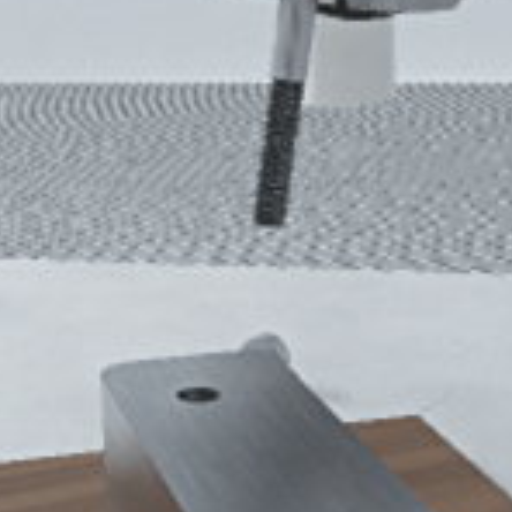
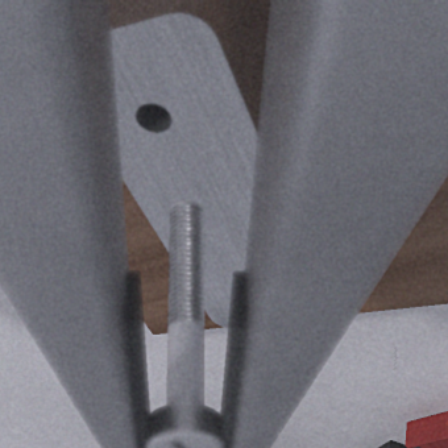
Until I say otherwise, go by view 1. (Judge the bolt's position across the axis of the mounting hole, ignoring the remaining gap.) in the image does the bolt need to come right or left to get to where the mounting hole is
left

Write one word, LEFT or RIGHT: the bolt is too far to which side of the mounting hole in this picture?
RIGHT

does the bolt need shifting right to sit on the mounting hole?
no

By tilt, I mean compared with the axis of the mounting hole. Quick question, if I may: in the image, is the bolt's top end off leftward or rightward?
It is off 8° rightward.

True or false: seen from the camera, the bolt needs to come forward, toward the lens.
True
